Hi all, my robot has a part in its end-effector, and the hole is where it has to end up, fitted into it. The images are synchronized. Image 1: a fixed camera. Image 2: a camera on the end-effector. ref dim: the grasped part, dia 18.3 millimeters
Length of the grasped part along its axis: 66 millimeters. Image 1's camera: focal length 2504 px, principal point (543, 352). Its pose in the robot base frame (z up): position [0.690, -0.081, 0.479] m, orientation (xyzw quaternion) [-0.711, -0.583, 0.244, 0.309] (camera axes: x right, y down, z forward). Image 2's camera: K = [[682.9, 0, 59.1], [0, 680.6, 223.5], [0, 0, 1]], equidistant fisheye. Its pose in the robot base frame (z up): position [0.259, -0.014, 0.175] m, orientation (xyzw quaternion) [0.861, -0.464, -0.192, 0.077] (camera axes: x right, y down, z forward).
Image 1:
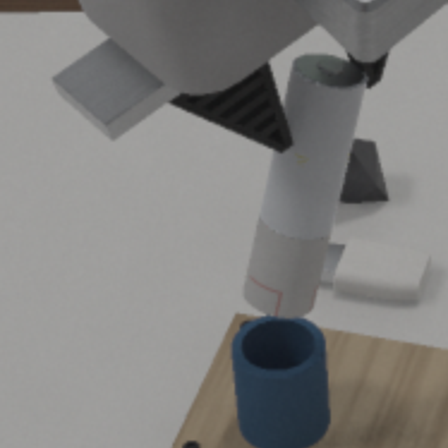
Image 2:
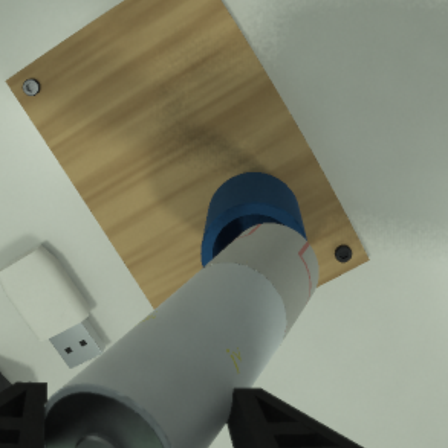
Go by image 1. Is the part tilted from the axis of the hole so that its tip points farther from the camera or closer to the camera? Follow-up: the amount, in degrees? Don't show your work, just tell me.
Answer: 11° closer

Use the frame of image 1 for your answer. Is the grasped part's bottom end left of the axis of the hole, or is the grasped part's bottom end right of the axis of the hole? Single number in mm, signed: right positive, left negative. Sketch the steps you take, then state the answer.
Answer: Tip at (278, 299), hole at (278, 344)
Gap along the axis ≈ 21.6 mm
Pushed straight in, it lands at (283, 361)
Its miss has a component of 3.6 px right
Scale that way ≈ 3.89 px/mm
Offset = 3.6 / 3.89 = 0.9 mm
Answer: 0.9

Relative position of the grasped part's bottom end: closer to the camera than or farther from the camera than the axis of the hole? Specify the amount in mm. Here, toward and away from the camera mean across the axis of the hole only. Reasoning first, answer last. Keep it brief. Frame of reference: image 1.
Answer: Image 1: tip at (278, 299), hole at (278, 344)
Image 2: tip at (273, 268), hole at (254, 255)
Let g be the gap along the axis, d the offset away from image 1's camera, and s the offset to the right in image 1
s ≈ 0.9 mm
In image 1 it looks 11.3 mm out along the axis: 0.73 g + 0.69 d = 11.3
In image 2 it looks 3.6 mm across the axis (right is positive): -0.67 d - 0.75 s = 3.6
Solving: g = 21.5 mm, d = -6.4 mm
Answer: 6.4 mm closer

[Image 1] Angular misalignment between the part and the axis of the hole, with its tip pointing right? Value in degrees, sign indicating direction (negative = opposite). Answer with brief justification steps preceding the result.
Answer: Tip at (278, 299)
50 mm back along its center line: (317, 125)
If it were straight, that would be at (265, 144)
The difference has a component of 53.5 px right
At about 4.18 px/mm, that's 53.5 / 4.18 = 12.8 mm
Its tail end leans asin(12.8 / 50) = 15° that way, so its tip points left
Answer: -15
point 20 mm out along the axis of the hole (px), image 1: (273, 287)
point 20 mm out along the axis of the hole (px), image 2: (255, 291)
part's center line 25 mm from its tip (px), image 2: (228, 319)
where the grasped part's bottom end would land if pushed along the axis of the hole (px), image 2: (270, 232)

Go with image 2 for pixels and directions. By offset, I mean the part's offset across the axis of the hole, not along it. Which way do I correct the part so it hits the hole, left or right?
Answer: left

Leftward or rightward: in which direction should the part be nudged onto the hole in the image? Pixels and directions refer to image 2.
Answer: Leftward
